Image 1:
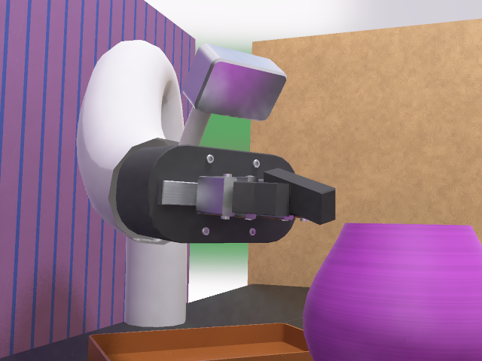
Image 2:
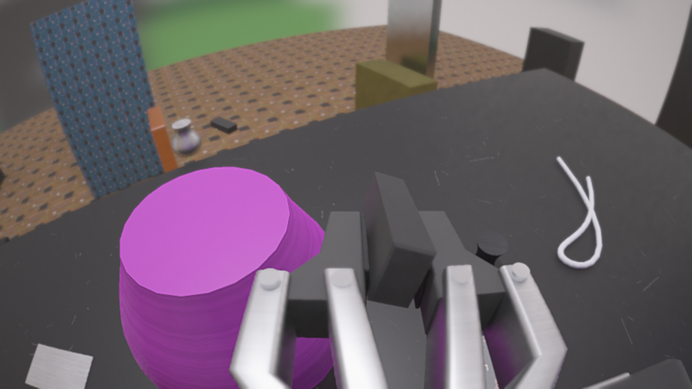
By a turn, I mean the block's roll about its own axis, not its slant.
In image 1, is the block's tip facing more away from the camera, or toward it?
Toward
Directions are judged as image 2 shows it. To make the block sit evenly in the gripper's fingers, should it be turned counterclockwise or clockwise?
Counterclockwise
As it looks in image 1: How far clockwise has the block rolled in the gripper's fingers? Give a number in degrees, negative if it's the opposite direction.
-17
